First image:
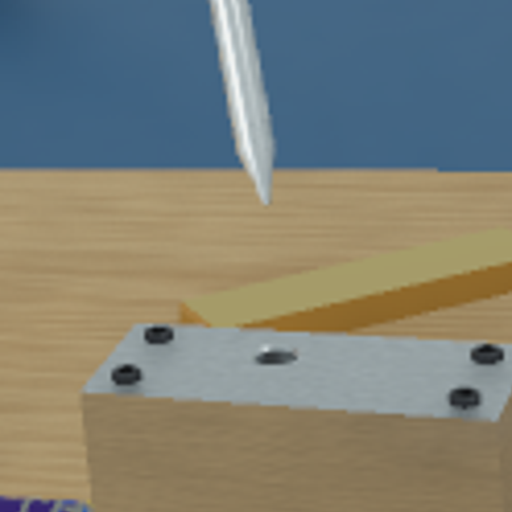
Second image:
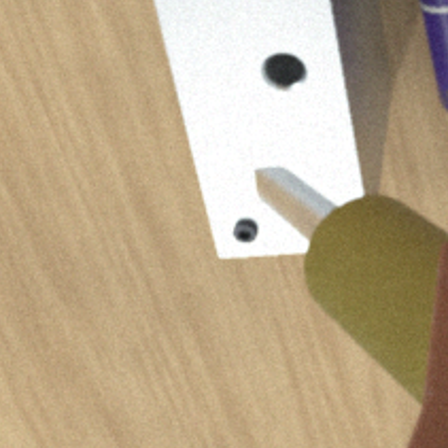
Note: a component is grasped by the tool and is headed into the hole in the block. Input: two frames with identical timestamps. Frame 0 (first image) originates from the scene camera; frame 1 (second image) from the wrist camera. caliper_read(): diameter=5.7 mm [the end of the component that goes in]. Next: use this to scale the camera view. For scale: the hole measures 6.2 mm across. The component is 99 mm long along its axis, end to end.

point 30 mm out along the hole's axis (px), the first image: (258, 166)
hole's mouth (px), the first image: (274, 355)
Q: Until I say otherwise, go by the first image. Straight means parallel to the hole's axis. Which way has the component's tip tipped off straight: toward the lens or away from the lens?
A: Toward the lens, by 34.2°.
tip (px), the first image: (266, 205)
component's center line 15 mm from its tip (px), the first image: (248, 109)
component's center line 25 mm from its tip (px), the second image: (320, 221)
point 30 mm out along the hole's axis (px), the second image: (250, 190)
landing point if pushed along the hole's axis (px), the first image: (279, 356)
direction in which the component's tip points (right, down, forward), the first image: [0.12, 0.94, -0.33]
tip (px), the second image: (255, 169)
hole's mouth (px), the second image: (284, 72)
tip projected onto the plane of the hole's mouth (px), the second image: (282, 77)
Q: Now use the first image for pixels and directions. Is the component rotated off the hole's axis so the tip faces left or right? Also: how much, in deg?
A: 5.3 degrees right
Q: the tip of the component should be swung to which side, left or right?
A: left
